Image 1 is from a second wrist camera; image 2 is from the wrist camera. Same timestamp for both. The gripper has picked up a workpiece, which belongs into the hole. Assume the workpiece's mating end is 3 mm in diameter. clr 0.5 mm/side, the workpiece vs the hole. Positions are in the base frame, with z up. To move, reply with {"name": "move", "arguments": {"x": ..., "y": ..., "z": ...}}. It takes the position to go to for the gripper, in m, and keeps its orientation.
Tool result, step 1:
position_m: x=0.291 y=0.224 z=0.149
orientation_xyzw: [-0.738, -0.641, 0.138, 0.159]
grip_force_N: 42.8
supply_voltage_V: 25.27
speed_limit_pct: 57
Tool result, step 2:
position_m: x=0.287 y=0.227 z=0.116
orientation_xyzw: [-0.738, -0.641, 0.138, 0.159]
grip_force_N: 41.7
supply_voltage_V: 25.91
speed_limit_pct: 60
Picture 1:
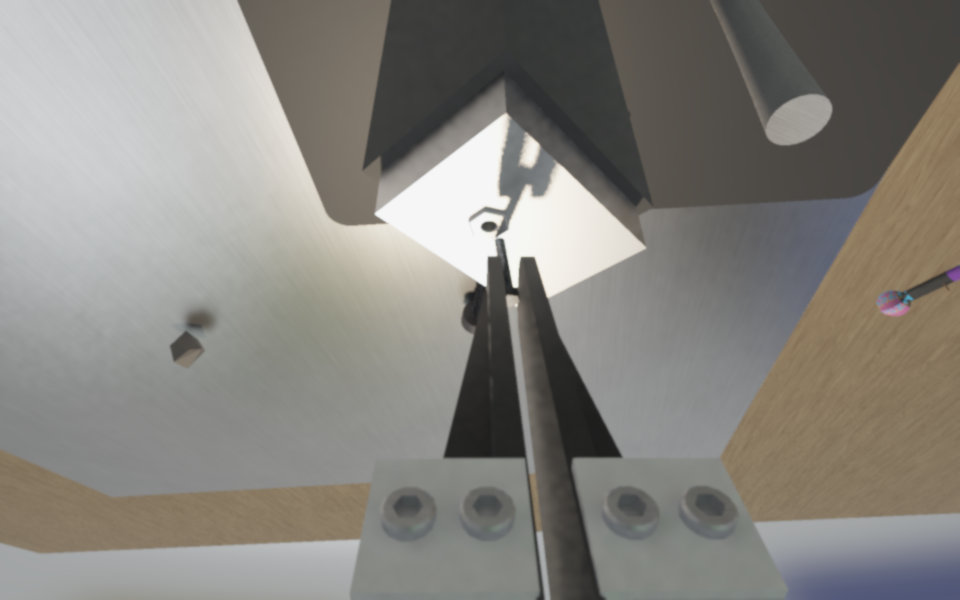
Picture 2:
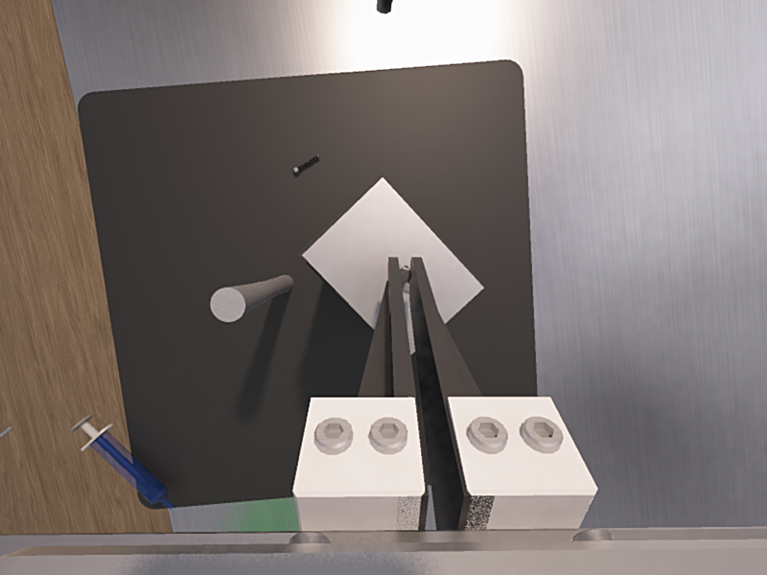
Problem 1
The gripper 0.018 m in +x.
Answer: {"name": "move", "arguments": {"x": 0.305, "y": 0.227, "z": 0.116}}
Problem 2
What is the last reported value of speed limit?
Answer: 60%
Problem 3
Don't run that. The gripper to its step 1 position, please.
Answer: {"name": "move", "arguments": {"x": 0.291, "y": 0.224, "z": 0.149}}
